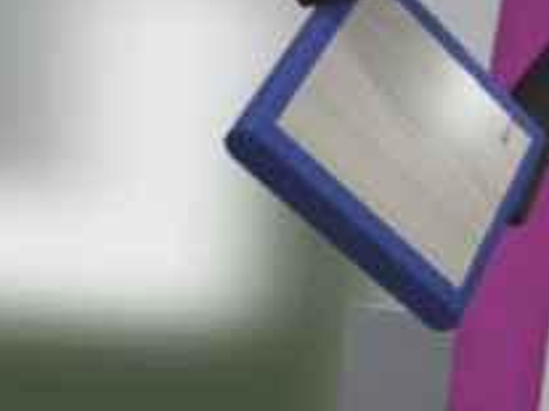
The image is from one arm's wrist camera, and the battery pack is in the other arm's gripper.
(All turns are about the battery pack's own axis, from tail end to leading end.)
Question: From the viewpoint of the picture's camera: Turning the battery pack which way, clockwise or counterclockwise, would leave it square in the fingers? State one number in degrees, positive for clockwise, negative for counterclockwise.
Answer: 22

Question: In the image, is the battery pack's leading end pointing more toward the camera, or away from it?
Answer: Toward

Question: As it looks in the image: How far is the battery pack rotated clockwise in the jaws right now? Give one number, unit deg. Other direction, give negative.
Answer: -22
